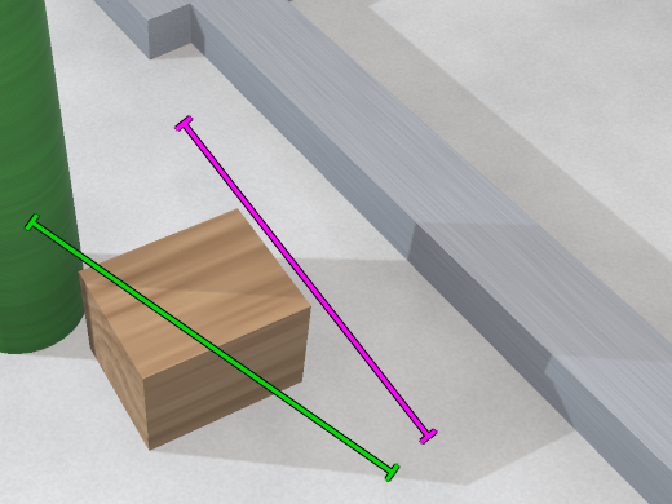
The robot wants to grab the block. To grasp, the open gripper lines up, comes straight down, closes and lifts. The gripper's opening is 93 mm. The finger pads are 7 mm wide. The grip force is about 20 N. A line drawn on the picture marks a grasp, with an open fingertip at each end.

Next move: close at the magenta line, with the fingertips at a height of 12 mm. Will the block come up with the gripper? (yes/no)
no
